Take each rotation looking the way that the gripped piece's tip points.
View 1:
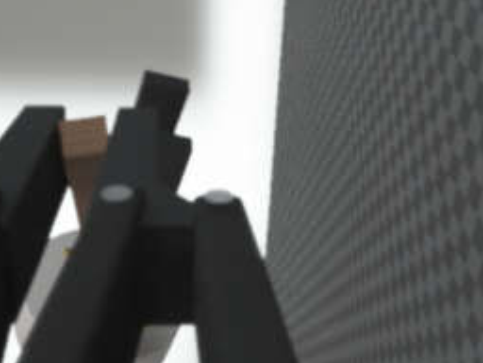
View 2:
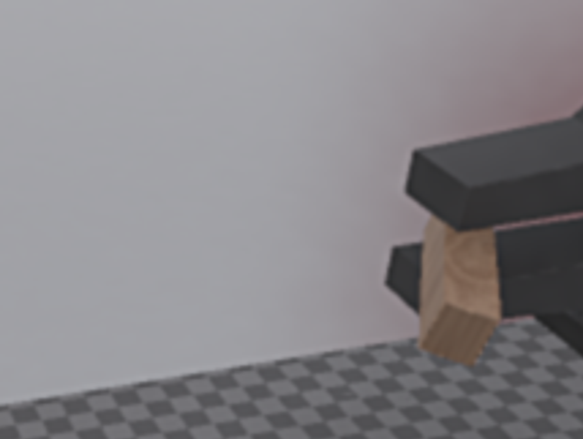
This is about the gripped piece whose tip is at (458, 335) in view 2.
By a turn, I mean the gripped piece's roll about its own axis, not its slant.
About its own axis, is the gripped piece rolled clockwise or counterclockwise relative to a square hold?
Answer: Counterclockwise
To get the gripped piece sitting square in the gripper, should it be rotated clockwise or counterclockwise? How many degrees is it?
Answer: 12.9 degrees clockwise
